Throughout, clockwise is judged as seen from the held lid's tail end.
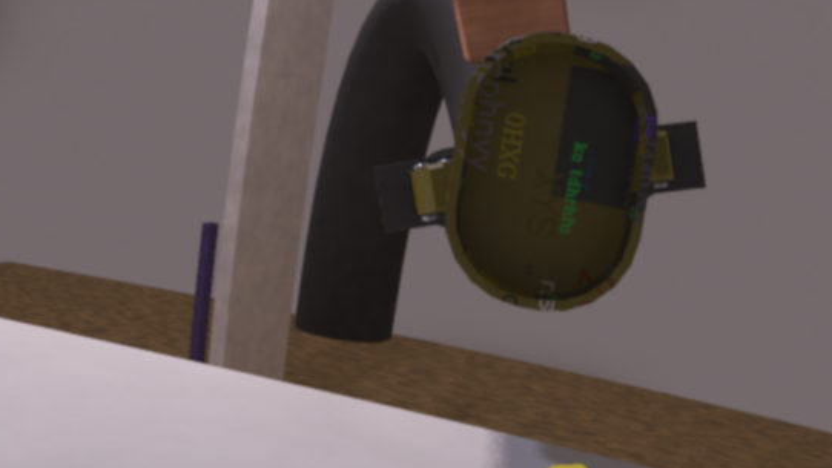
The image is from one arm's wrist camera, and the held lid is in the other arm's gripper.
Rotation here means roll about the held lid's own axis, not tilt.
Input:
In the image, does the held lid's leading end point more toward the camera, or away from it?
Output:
toward

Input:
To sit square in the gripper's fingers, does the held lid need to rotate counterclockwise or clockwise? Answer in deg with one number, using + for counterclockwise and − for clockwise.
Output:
-18.3
